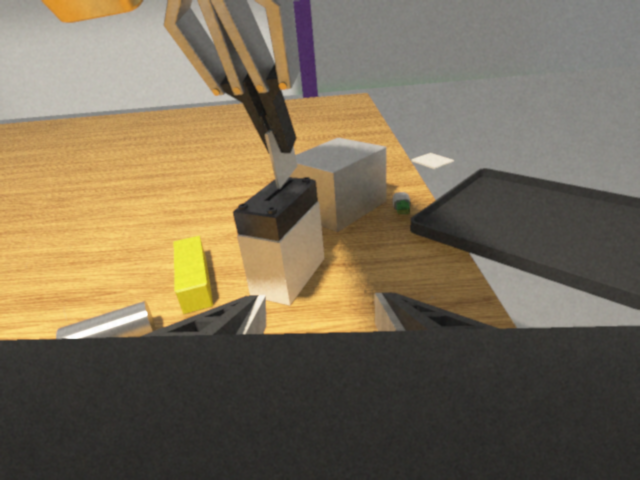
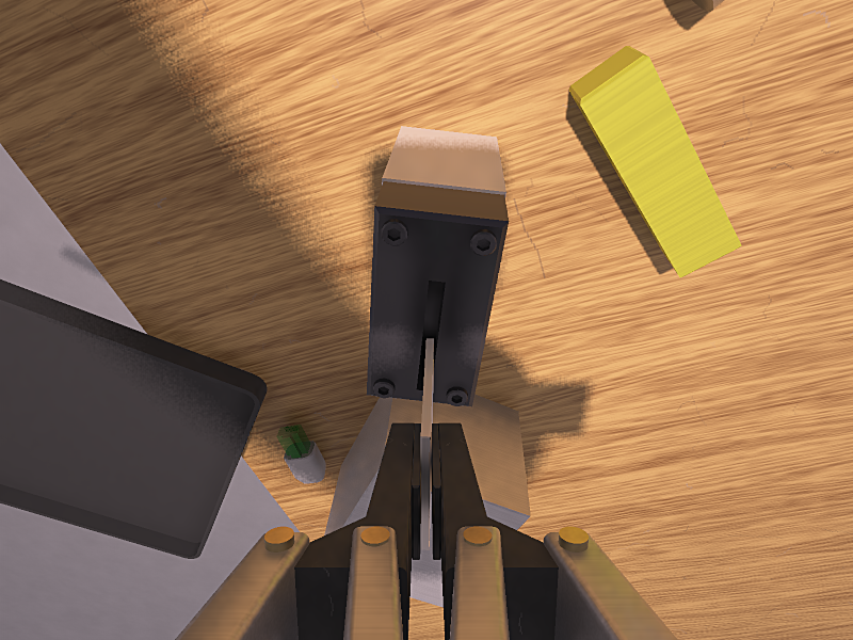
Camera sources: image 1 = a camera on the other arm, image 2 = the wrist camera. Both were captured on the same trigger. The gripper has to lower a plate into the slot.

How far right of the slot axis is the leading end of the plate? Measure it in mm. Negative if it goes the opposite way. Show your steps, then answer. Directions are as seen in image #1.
Leading end at x=287, y=177, slot at x=279, y=189
Gap along the axis ≈ 3.1 mm
Pushed straight in, it lands at x=288, y=180
Its miss has a component of 9.6 px right
Scale that way ≈ 1.35 px/mm
Offset = 9.6 / 1.35 = 7.1 mm
So: 7.1
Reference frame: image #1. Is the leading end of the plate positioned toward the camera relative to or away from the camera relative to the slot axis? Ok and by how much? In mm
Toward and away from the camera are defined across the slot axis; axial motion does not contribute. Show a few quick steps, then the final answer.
Image #1: leading end at x=287, y=177, slot at x=279, y=189
Image #2: leading end at x=429, y=390, slot at x=429, y=339
Let g be the gap along the axis, d the offset away from image #1's camera, and s the offset to the right in image #1
s ≈ 7.1 mm
In image #1 it looks 8.6 mm out along the axis: 0.92 g + 0.39 d - 0.01 s = 8.6
In image #2 it looks 1.2 mm across the axis (right is positive): 0.5 d - 0.86 s = 1.2
Solving: g = 3.2 mm, d = 14.6 mm
So: away, 14.6 mm
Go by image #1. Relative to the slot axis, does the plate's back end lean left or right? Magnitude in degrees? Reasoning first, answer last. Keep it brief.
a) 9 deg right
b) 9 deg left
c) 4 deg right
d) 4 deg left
Leading end at x=287, y=177
10 mm back along its center line: x=285, y=165
If it were straight, that would be at x=286, y=164
The difference has a component of 0.9 px left
At about 1.35 px/mm, that's 0.9 / 1.35 = 0.7 mm
Its back end leans asin(0.7 / 10) = 4° that way, so its leading end points right
So: d
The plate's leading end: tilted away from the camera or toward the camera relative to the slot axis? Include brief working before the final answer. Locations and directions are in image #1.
If it were straight, the plate would be seen about 69° from end-on
It's seen about 65° from end-on
Its back end leans 69 - 65 = 4° toward the camera, so its leading end points away from the camera
So: away
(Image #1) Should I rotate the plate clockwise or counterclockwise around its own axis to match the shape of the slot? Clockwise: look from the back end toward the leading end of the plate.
clockwise
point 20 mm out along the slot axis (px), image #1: x=276, y=163
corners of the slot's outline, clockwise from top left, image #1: x=263, y=200, x=289, y=179, x=294, y=179, x=269, y=201
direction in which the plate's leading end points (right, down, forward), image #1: [0.13, 0.80, 0.58]
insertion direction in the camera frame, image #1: [0.08, 0.85, 0.52]
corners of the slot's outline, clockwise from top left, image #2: x=428, y=280, x=445, y=282, x=430, y=391, x=416, y=389
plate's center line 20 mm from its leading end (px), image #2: x=427, y=436
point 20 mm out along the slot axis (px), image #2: x=425, y=386
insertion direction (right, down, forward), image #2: [0.06, -0.56, 0.82]
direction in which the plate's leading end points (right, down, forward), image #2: [0.03, -0.48, 0.87]
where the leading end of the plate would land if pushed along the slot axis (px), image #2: x=430, y=383
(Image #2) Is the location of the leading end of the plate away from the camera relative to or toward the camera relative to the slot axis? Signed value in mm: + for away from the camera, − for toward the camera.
16.4
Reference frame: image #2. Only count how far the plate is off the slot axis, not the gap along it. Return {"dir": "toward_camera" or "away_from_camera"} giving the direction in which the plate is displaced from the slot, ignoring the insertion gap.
{"dir": "away_from_camera"}
